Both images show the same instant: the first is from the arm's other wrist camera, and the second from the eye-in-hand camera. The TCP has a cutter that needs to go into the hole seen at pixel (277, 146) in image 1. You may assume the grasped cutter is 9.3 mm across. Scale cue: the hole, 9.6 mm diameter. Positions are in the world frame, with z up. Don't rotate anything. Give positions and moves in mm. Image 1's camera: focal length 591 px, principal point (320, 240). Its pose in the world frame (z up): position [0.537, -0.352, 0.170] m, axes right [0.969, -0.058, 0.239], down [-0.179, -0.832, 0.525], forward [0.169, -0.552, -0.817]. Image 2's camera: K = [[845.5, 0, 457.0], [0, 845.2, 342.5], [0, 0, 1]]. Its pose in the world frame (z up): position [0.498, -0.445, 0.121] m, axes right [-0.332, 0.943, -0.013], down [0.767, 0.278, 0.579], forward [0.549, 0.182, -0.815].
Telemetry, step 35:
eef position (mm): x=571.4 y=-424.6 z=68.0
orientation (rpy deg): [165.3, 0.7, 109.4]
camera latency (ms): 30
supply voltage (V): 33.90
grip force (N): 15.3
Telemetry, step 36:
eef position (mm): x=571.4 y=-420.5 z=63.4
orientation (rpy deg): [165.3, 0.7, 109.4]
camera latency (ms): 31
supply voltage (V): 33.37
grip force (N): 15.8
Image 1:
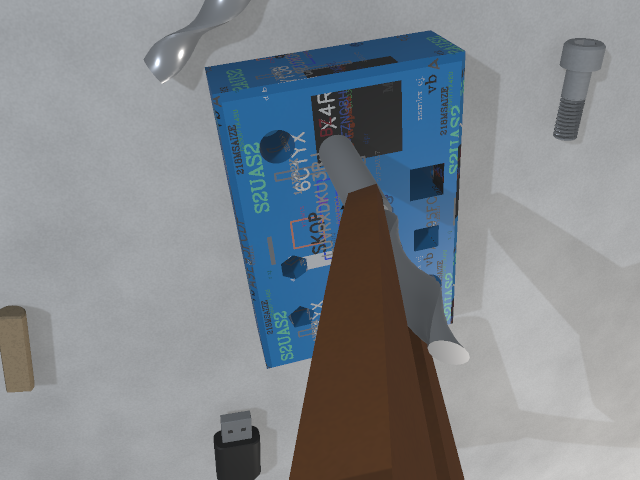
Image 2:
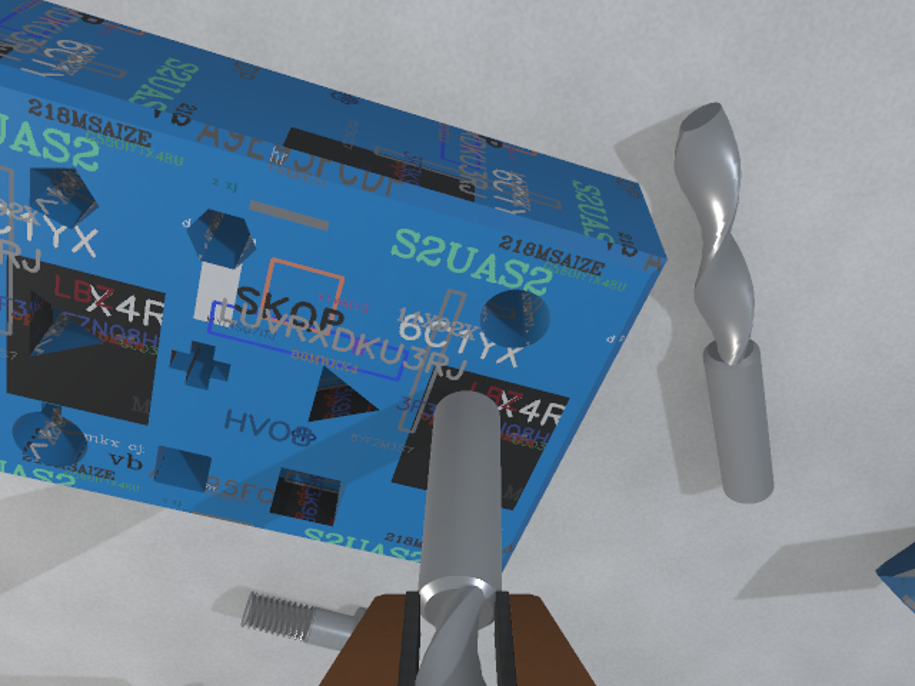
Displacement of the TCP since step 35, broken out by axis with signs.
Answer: x=0.0 y=4.1 z=-4.6
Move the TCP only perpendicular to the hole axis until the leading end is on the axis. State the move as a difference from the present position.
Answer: x=-14.9 y=1.6 z=0.0
